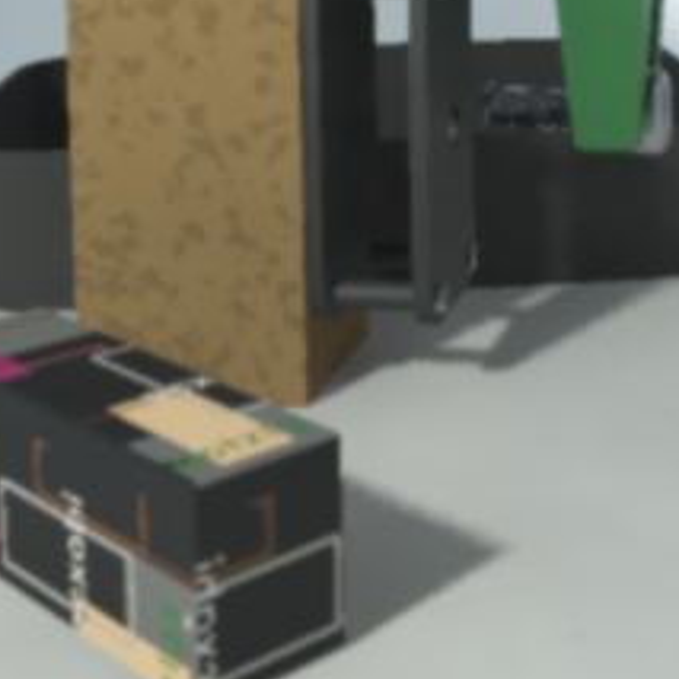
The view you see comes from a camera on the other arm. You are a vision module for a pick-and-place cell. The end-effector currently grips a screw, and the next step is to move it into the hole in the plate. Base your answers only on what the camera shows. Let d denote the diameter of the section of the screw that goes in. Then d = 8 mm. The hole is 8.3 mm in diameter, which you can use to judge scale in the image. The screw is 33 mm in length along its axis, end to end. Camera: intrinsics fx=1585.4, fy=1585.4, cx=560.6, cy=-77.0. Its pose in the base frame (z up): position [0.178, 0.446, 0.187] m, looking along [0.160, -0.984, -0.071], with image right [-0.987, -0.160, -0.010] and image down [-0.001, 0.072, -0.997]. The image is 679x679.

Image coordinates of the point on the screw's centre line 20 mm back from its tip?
(593, 109)

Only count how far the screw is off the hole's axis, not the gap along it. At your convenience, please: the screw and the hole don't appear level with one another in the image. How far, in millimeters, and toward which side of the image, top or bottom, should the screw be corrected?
Toward the bottom, 4 mm

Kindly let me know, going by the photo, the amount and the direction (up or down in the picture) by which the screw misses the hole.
Up, 4 mm

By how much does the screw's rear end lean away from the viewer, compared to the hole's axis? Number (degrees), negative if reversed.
-4.2

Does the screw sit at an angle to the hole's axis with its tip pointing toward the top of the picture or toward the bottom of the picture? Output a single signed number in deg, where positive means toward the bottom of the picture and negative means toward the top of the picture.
-0.9

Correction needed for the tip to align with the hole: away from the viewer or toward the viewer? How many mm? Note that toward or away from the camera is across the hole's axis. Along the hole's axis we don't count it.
Unclear from this view: probably between 6 mm toward and 5 mm away. A closer look or another angle would help.

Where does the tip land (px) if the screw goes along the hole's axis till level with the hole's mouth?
(454, 104)

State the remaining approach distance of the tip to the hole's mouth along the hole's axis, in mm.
6 mm

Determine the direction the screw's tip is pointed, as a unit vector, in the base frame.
[1.00, -0.07, 0.00]

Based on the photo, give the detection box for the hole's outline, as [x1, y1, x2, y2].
[449, 103, 459, 148]

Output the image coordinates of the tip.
(488, 105)

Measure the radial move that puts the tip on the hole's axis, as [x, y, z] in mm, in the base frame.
[0.0, 0.0, -4.0]

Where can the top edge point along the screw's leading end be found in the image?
(488, 84)

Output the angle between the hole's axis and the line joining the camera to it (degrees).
77.0

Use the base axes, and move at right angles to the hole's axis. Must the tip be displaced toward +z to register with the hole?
No

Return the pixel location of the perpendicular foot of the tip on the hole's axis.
(488, 126)

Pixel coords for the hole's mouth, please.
(454, 126)

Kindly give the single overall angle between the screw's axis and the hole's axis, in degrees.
4.3
